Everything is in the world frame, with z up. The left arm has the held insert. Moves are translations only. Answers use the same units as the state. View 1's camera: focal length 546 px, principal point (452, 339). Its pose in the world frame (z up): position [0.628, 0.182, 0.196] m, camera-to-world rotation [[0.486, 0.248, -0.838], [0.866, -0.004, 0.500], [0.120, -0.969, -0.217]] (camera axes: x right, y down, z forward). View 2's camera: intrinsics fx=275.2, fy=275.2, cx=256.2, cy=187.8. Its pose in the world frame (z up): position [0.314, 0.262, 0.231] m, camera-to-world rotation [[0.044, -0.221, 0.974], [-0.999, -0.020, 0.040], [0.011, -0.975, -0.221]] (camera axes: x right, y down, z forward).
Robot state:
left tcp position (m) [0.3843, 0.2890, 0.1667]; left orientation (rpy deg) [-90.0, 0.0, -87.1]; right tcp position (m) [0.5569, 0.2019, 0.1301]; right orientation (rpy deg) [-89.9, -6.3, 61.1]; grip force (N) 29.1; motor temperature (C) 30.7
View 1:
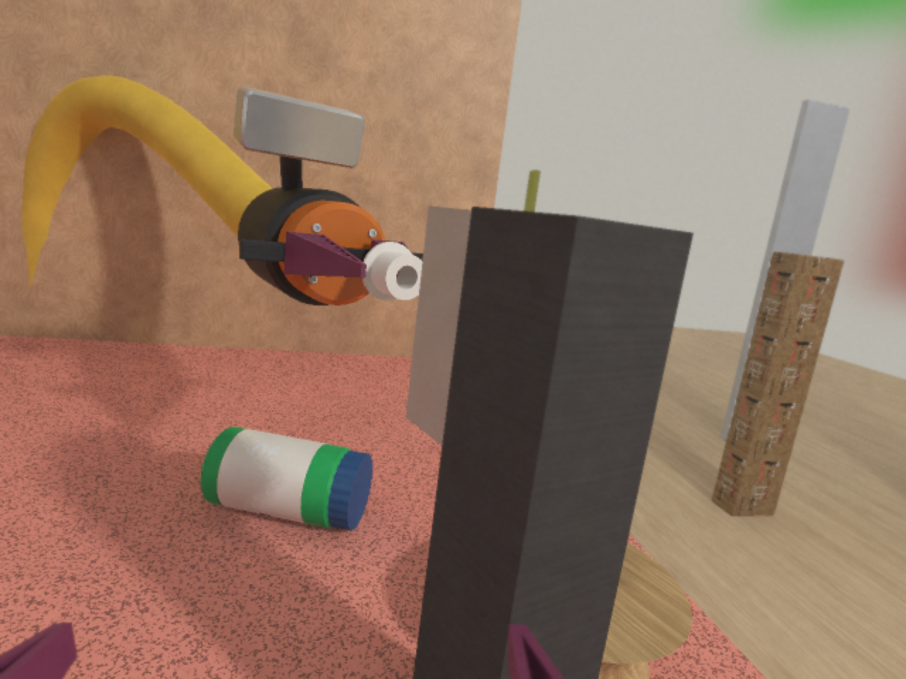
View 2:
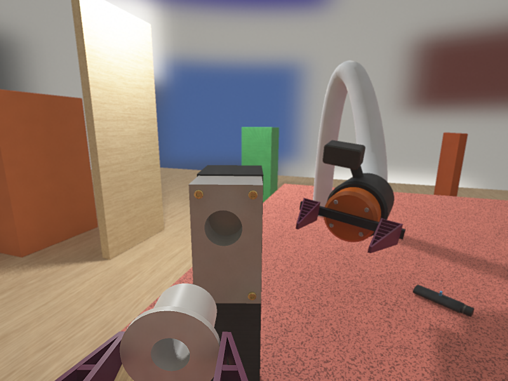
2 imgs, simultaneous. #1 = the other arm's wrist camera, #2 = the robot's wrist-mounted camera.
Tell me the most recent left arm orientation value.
[-90.0, 0.0, -87.1]
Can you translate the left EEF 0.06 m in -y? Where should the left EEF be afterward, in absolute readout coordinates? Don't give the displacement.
[0.3843, 0.2290, 0.1667]
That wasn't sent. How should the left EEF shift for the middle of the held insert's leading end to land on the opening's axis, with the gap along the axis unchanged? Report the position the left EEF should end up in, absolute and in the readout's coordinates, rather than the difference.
[0.3846, 0.2829, 0.1734]
